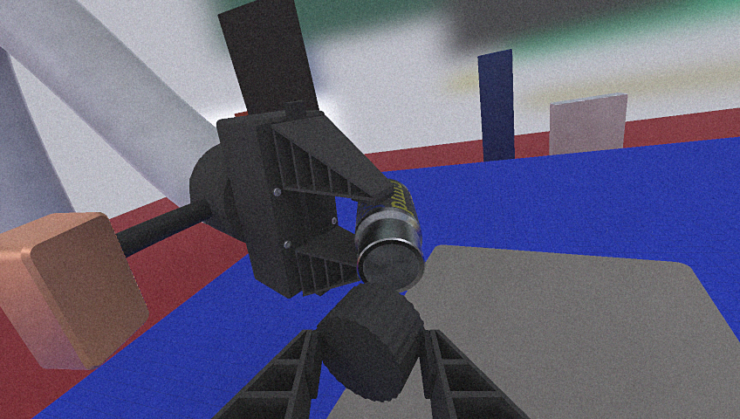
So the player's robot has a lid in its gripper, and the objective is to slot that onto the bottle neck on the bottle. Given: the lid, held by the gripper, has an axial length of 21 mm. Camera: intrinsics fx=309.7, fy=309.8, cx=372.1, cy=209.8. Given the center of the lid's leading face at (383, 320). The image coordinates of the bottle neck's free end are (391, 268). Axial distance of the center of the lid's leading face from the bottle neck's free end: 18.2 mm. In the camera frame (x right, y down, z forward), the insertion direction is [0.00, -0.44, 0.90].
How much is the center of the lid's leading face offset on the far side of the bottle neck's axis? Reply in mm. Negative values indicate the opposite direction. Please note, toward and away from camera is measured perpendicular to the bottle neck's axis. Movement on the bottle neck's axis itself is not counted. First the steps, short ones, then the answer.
Leading end at (383, 320), bottle neck at (391, 268)
Gap along the axis ≈ 18.2 mm
Pushed straight on, it lands at (382, 289)
Its miss has a component of 20.8 px away from the camera
Scale that way ≈ 1.84 px/mm
Offset = 20.8 / 1.84 = 11.3 mm
=> 11.3
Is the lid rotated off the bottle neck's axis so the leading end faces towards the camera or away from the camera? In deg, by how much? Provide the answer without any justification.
away, 4 degrees
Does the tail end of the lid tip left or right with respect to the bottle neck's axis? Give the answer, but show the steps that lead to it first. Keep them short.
Leading end at (383, 320)
20 mm back along its center line: (356, 359)
If it were straight, that would be at (385, 366)
The difference has a component of 29.1 px left
At about 2.98 px/mm, that's 29.1 / 2.98 = 9.8 mm
Its tail end leans asin(9.8 / 20) = 29° that way, so its leading end points right
=> left
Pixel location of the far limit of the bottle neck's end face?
(392, 293)
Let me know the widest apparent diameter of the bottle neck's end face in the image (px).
66 px
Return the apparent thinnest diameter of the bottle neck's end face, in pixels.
54 px
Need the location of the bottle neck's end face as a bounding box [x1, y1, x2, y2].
[358, 240, 424, 293]
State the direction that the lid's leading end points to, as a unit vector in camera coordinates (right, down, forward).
[0.49, -0.36, 0.79]
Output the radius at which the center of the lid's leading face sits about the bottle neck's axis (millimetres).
12.2 mm
